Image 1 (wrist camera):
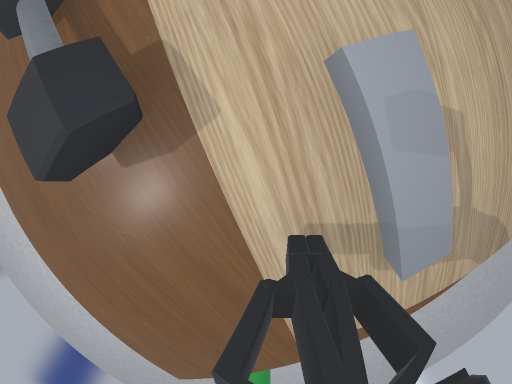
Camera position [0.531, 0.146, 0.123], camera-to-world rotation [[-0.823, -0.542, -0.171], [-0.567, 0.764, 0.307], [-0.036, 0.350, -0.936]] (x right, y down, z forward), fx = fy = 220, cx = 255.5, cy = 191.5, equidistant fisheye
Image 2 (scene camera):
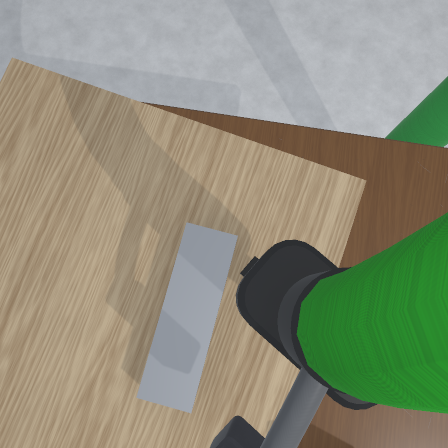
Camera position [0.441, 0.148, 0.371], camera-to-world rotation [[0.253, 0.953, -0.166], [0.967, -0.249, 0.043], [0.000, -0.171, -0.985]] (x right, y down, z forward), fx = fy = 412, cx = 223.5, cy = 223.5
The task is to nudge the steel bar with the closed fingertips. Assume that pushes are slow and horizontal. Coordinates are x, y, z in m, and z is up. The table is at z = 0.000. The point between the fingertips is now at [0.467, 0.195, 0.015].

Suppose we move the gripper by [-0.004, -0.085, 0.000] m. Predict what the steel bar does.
It slides, and turns clockwise by about 25° (seen from above).
